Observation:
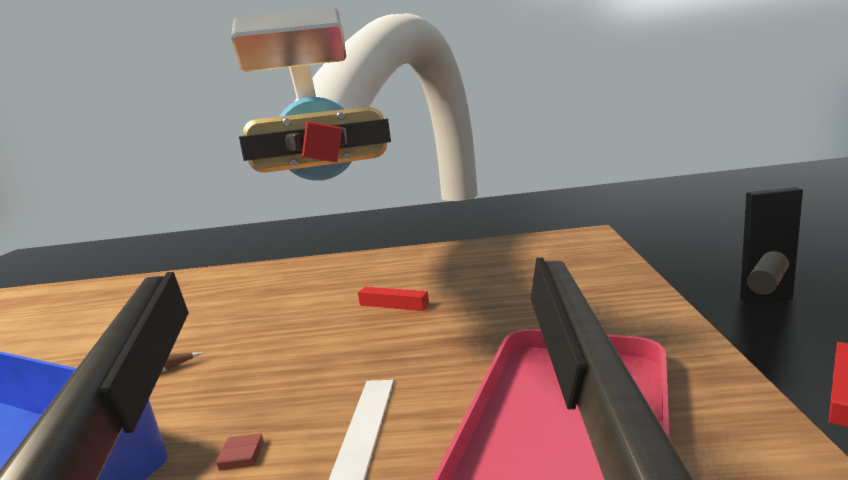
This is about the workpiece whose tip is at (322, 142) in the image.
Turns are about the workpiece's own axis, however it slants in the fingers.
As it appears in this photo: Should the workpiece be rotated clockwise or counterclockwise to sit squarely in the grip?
counterclockwise
